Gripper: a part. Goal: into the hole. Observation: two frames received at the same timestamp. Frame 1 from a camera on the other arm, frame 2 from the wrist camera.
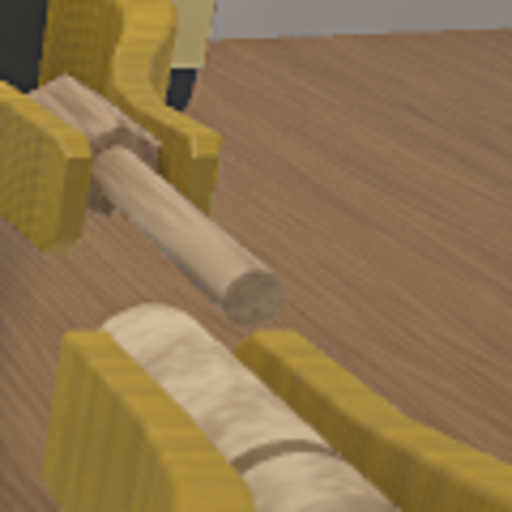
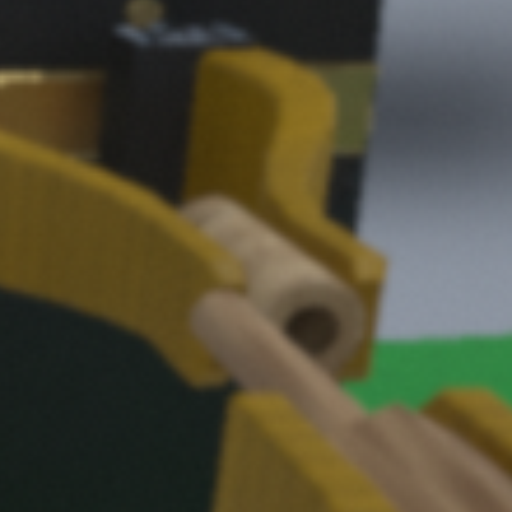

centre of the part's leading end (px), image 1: (253, 298)
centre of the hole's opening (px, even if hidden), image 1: (142, 361)
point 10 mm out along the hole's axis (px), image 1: (103, 319)
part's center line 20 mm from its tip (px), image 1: (174, 225)
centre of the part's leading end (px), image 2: (219, 317)
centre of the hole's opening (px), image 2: (311, 331)
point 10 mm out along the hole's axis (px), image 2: (350, 365)
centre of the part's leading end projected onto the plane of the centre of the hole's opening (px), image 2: (200, 299)
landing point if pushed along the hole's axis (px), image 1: (284, 323)

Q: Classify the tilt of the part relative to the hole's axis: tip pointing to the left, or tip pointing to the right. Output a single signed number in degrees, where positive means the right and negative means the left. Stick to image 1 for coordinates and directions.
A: -1.4

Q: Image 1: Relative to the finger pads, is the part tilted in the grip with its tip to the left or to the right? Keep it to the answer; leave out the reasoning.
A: left

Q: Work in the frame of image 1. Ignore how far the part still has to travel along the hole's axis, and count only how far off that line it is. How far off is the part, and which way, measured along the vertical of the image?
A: 3.4 mm toward the top

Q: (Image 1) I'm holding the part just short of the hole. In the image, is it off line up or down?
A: up

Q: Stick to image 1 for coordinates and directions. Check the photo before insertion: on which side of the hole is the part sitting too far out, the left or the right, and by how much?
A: The right, 10.2 mm

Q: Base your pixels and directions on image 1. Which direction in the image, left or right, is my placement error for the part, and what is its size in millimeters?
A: Right, 10.2 mm

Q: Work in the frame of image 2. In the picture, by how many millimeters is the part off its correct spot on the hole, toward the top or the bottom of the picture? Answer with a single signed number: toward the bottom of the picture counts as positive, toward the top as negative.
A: -2.9 mm
